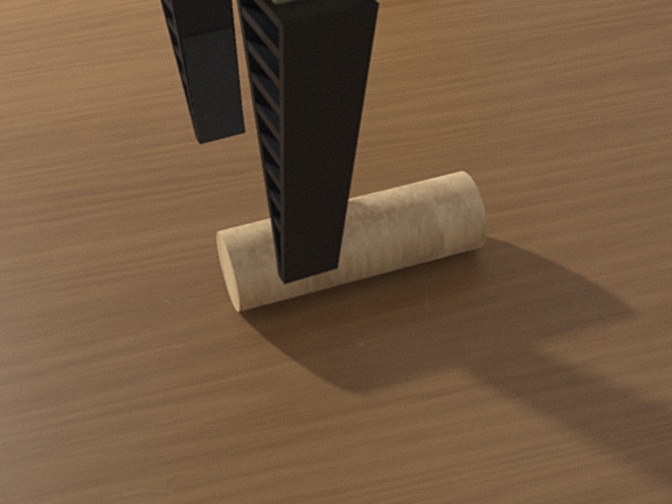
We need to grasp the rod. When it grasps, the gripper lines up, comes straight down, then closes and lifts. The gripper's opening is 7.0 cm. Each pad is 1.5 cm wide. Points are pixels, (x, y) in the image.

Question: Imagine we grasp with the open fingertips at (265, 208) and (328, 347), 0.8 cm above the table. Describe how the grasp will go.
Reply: It's held firmly, and lifts cleanly.
